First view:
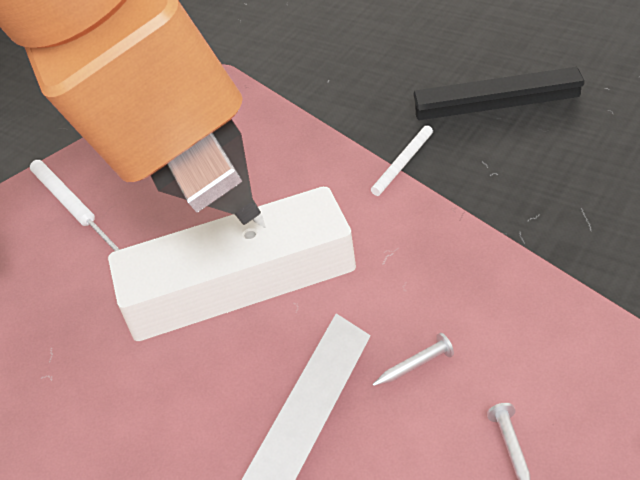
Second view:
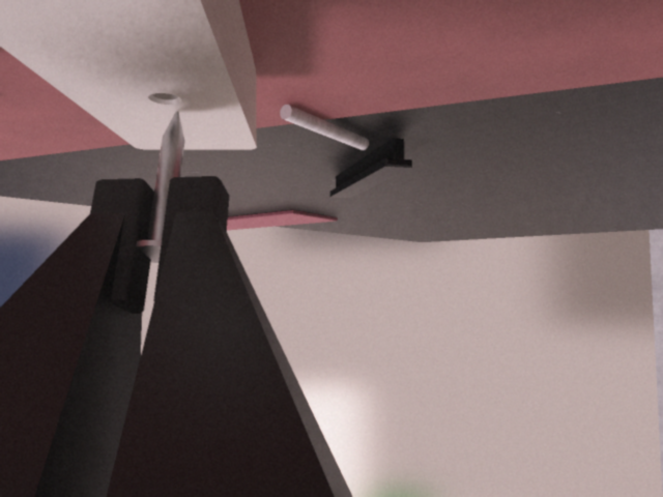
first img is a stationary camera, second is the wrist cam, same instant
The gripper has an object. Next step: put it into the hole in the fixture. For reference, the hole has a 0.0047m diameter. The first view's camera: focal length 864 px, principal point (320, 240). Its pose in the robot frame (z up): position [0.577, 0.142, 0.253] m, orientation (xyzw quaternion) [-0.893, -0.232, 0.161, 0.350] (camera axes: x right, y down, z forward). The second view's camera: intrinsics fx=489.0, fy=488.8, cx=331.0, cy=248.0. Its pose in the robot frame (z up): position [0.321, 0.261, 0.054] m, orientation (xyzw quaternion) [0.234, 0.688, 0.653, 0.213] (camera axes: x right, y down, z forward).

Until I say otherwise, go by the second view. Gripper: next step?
Tilt the object's tail end 6° right and 17° farther from the camera, pivoting on its tip. Move the object 2 mm left and 6 mm closer to the camera. Then push it straight in.
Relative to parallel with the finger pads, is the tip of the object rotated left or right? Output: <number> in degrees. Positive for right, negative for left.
0
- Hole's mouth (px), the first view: (249, 233)
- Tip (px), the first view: (265, 227)
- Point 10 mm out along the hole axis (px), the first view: (245, 215)
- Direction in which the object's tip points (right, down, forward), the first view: [0.39, 0.56, 0.73]
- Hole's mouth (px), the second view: (165, 99)
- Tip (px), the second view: (177, 112)
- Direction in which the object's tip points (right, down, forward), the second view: [0.00, -0.93, 0.36]
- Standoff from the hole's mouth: 0 mm
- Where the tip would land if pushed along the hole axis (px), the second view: (177, 110)
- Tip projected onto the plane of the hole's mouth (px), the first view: (265, 227)
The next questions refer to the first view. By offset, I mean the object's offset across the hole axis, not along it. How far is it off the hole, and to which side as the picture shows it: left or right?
6 mm to the right
